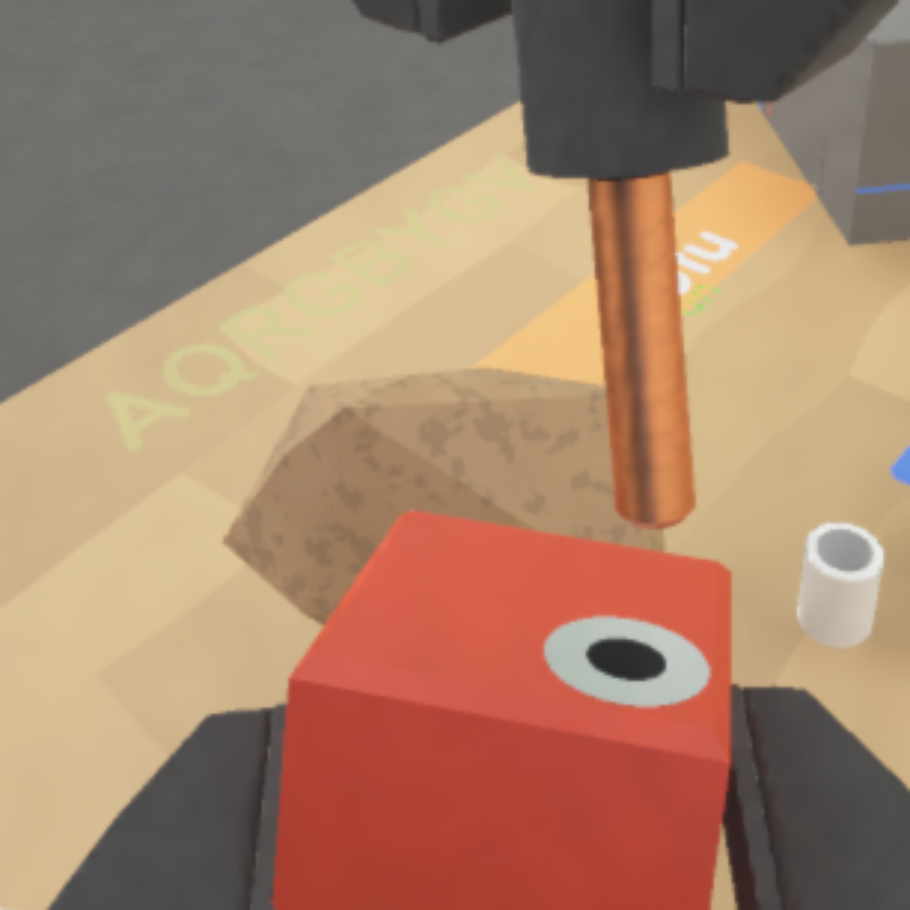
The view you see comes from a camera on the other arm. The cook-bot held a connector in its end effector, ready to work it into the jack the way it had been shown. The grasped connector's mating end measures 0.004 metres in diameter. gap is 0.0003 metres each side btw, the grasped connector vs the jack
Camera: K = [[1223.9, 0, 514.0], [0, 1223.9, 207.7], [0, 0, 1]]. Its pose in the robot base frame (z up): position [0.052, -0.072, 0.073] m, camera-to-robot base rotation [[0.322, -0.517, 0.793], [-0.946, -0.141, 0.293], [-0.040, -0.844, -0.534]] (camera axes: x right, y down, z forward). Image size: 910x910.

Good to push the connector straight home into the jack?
No. Tilt the connector's rear end 11° right and 2° to the far side, pivoting on its tip. Move the connector 0.7 mm left and 7.5 mm to the far side. Then guide it straight in.
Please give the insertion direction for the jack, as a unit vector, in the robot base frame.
[-0.41, 0.00, -0.91]
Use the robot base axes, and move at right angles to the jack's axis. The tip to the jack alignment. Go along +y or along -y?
+y
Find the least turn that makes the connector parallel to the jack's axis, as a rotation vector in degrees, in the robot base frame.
[9, 4, -4]
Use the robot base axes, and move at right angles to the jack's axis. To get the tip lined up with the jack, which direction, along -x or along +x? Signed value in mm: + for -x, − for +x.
-6.6
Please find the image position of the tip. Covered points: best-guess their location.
[656, 517]
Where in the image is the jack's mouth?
[626, 659]
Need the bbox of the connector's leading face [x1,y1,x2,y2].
[628, 505, 684, 529]
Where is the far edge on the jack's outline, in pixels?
[628, 639]
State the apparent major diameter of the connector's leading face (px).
56
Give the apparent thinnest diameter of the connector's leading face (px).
24
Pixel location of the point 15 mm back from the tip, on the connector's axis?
[632, 223]
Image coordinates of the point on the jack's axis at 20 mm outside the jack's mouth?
[666, 323]
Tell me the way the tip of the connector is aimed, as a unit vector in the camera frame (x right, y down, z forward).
[0.10, 0.98, 0.17]
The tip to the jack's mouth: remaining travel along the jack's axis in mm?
11.9 mm
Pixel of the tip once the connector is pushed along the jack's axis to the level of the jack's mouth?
[630, 735]
